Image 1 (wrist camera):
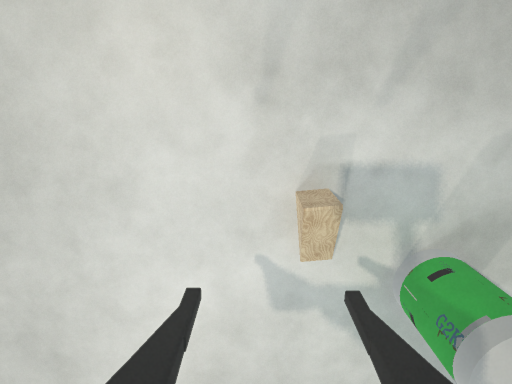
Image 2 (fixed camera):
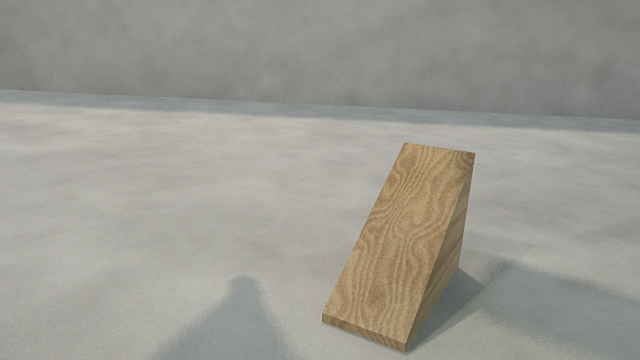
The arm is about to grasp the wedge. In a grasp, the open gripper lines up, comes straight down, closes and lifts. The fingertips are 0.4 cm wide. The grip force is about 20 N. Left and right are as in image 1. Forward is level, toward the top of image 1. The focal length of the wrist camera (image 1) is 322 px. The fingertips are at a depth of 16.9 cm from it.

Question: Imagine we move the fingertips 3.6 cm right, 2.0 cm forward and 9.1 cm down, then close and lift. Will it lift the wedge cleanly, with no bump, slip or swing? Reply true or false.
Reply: true
